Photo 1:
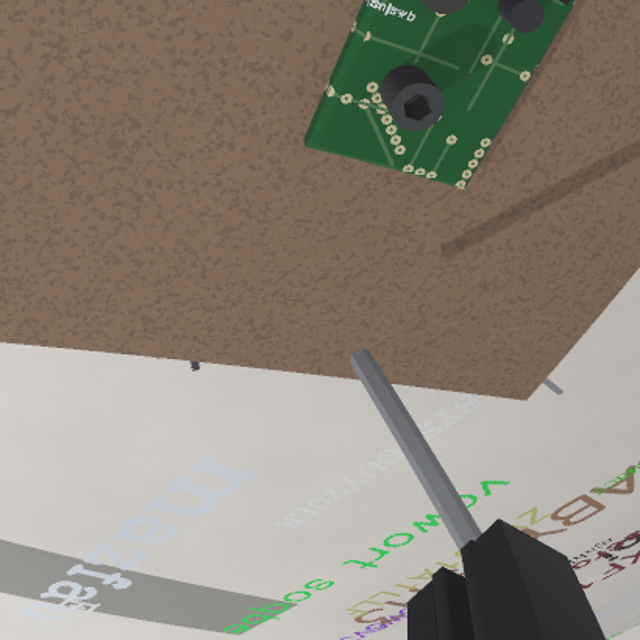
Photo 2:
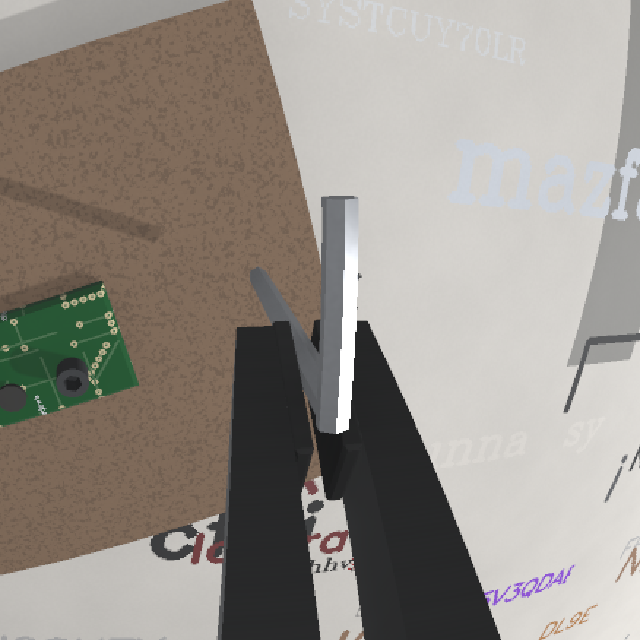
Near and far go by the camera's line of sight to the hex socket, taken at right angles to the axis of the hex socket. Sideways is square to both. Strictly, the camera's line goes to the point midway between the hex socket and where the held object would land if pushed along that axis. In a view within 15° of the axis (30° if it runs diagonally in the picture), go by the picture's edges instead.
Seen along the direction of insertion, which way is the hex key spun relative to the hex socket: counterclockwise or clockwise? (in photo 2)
It's spun clockwise.
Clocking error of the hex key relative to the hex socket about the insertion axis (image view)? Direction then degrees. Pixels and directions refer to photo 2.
CW 15 deg
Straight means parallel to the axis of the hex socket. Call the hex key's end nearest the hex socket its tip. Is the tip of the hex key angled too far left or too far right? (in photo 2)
Too far right
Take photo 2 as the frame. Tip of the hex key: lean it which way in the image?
Left
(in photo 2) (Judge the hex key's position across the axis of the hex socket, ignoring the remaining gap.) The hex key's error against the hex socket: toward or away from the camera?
Toward
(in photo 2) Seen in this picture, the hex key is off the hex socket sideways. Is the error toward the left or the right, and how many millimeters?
Toward the right, 42 mm
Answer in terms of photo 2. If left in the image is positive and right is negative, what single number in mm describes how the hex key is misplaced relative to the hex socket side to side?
-42 mm
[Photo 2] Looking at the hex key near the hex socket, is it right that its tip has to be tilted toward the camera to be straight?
Yes
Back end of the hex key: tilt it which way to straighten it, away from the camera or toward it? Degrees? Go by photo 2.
Away from the camera, 9°
